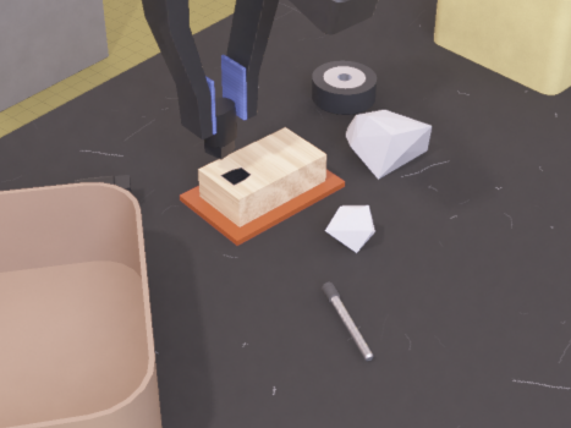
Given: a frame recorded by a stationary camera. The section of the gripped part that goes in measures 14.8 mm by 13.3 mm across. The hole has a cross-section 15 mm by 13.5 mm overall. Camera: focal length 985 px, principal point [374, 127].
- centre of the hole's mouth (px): [236, 175]
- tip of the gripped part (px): [221, 150]
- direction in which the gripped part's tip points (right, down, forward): [-0.05, 0.82, 0.57]
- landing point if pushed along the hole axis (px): [222, 172]
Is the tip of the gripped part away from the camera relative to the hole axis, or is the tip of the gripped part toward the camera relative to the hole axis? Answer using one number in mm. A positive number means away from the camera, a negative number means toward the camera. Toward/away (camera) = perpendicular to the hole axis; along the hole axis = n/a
+3.6
